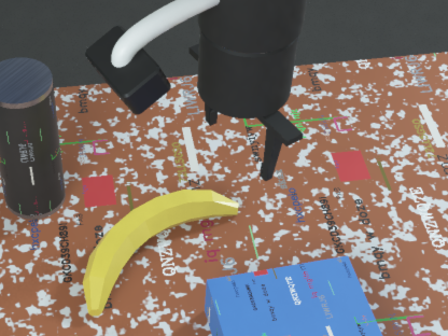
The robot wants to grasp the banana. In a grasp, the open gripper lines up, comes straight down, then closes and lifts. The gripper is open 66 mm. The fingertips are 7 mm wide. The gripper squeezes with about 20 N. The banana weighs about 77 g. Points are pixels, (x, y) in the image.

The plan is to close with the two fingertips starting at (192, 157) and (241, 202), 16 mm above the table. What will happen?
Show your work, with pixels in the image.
Way in: clear.
Between the pads: nothing. They close 3 mm short of it.
Answer: The fingers miss it, and close on air.
